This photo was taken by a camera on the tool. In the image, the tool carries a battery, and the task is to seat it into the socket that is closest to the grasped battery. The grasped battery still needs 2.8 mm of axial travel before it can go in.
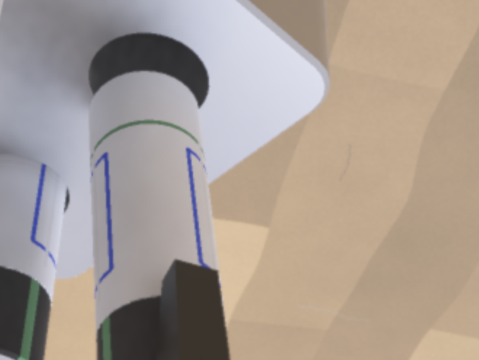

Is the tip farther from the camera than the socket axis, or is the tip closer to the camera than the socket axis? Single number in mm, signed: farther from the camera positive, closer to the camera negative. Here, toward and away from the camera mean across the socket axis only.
3.0
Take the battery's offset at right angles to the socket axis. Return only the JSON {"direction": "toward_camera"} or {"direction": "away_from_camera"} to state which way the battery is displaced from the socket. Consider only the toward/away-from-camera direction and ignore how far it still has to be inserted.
{"direction": "away_from_camera"}
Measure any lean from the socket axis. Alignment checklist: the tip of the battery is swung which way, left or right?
left
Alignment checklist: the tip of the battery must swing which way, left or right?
right
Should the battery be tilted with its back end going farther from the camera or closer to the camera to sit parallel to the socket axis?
Farther
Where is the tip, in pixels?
(143, 114)
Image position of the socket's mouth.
(149, 81)
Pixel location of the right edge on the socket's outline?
(208, 88)
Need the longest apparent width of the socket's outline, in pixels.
121
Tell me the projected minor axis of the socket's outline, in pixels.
93
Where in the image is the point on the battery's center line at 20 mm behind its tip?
(152, 225)
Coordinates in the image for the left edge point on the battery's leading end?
(88, 112)
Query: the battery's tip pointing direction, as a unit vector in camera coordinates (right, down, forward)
[-0.12, -0.81, 0.58]
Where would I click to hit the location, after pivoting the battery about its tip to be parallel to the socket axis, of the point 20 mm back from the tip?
(134, 231)
